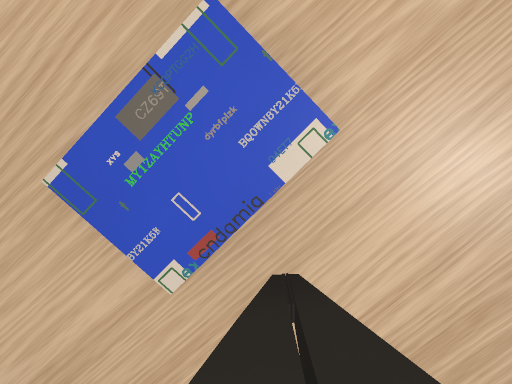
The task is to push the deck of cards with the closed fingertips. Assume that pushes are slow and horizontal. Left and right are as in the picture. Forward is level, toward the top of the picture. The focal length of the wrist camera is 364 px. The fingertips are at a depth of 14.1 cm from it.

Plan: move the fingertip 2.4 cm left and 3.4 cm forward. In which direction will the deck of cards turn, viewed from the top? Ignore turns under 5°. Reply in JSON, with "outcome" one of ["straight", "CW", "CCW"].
{"outcome": "straight"}
